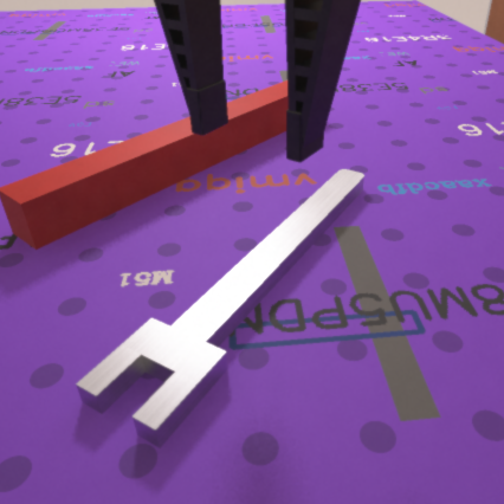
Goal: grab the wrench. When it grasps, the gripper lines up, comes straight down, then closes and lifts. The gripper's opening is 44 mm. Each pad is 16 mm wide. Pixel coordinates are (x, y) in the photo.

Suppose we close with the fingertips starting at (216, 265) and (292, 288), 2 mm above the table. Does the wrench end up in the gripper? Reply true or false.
true
